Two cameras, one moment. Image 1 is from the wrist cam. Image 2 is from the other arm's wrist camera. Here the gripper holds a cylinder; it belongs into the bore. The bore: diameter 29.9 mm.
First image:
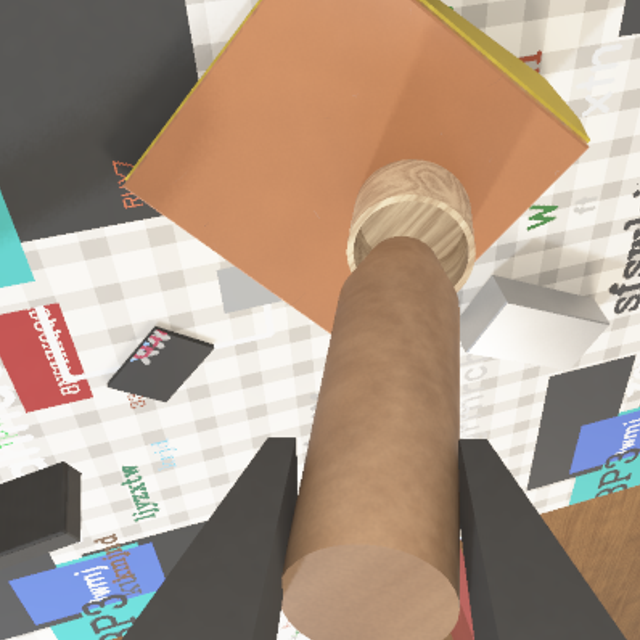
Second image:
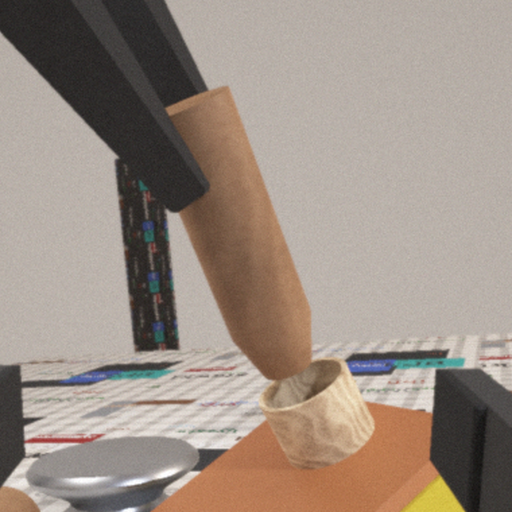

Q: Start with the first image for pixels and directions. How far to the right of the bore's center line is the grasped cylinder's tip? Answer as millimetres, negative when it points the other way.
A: -1.9
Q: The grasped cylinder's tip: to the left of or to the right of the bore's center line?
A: left
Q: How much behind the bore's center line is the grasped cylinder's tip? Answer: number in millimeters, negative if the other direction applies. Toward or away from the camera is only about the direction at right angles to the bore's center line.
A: -1.0
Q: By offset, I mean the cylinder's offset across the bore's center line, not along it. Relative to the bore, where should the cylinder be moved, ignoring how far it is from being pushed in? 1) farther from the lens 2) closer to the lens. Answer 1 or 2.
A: 1
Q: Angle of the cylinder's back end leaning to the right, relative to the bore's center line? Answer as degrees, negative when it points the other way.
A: -1
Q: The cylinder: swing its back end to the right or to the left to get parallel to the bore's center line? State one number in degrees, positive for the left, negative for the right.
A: -1
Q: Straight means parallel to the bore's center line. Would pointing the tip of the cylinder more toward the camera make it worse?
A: Yes
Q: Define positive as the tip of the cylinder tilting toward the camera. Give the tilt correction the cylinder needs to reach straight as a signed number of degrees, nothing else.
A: -6
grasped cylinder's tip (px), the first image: (402, 265)
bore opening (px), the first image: (410, 253)
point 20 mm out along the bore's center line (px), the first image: (409, 292)
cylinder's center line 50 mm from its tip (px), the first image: (388, 410)
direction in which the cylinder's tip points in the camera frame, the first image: [0.08, -0.50, 0.86]
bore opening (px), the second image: (301, 383)
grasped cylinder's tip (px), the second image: (287, 366)
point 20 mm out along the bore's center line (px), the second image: (276, 334)
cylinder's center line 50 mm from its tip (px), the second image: (234, 232)
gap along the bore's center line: 8.5 mm
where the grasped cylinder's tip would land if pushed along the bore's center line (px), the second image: (298, 386)
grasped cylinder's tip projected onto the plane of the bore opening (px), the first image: (403, 249)
